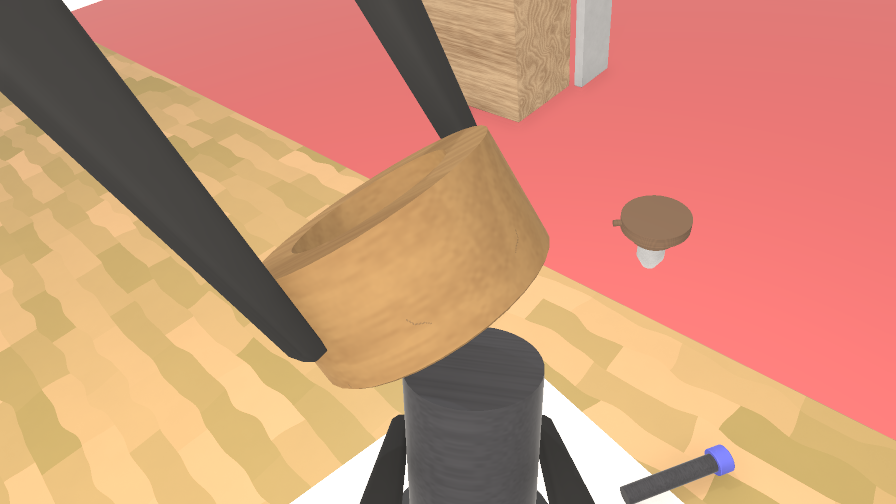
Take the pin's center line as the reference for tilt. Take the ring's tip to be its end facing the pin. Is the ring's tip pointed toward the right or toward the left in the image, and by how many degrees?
Toward the right, 30°
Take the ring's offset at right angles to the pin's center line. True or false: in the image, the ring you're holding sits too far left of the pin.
True
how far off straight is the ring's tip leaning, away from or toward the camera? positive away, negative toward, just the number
-4°
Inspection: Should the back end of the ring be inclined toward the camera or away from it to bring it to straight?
The back end should be inclined 4° toward the camera.
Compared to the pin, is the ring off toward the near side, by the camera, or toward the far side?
Toward the near side, 3 mm.
